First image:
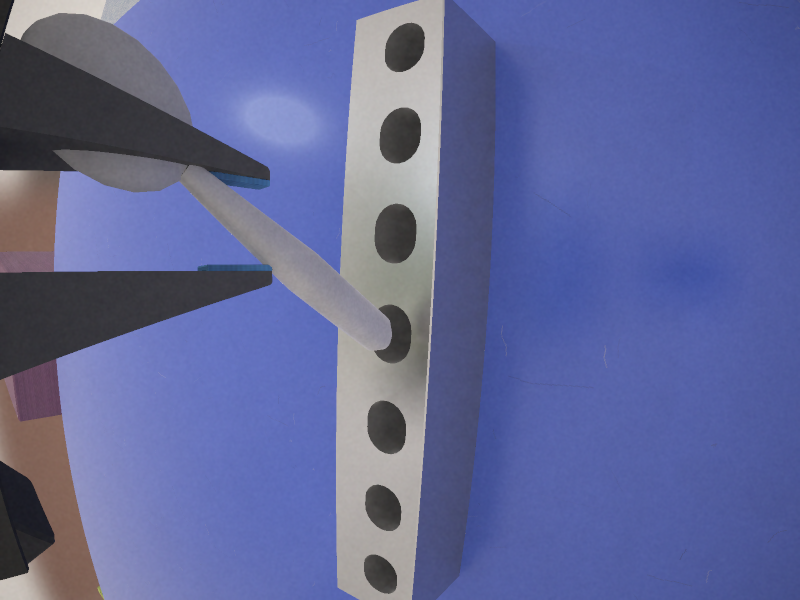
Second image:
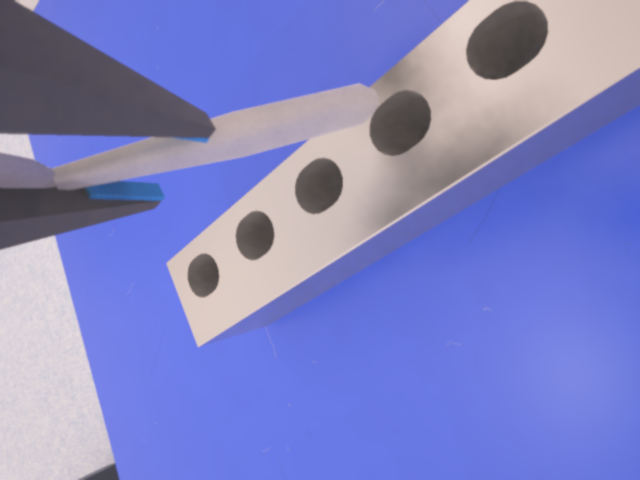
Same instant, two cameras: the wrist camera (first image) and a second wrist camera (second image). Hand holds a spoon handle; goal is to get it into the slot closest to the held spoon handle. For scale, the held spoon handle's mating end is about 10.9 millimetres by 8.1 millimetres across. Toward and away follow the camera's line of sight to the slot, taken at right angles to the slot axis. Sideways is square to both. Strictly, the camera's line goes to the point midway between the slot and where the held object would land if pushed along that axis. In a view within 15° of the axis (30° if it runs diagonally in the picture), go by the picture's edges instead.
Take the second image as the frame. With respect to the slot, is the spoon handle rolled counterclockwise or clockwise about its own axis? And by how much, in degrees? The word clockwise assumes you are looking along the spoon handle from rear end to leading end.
7° counterclockwise
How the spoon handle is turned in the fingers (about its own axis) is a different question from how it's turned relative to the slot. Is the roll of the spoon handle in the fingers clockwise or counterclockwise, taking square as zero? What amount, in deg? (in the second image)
1° clockwise
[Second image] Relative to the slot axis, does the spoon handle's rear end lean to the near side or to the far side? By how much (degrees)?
17° to the far side
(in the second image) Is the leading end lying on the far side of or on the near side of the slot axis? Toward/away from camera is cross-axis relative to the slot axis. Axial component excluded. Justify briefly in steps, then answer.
The second image: leading end at [371, 101], slot at [398, 123]
The first image: leading end at [384, 339], slot at [390, 334]
Let g be the gap along the axis, d the offset away from the second image's camera, and s the offset downward in the second image
s ≈ -2.6 mm
In the second image it looks 8.5 mm out along the axis: 0.46 g + 0.89 d + 0.02 s = 8.5
In the first image it looks 2.0 mm out along the axis: 0.6 g - 0.76 d + 0.24 s = 2.0
Solving: g = 10.0 mm, d = 4.4 mm
So: far side
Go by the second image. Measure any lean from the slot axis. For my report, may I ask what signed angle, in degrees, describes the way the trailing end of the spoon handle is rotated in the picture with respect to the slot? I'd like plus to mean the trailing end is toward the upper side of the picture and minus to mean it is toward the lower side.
-27°
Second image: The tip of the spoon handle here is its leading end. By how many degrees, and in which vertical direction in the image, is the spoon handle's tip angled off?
27° up
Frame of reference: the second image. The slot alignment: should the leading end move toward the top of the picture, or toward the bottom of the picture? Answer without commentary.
down
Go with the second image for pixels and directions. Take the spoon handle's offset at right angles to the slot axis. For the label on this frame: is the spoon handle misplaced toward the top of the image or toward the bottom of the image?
Top
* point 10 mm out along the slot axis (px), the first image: [369, 337]
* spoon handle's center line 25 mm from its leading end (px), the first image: [332, 296]
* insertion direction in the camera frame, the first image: [0.58, -0.05, 0.82]
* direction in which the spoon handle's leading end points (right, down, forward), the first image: [0.49, 0.49, 0.72]
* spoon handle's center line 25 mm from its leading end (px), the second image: [285, 123]
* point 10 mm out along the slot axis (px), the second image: [381, 117]
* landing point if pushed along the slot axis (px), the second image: [389, 108]
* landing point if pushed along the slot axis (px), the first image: [403, 335]
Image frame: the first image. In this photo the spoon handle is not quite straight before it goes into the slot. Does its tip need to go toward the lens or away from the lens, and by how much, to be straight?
Toward the lens, 8°
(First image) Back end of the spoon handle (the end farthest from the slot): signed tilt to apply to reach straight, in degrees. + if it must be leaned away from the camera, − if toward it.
8°
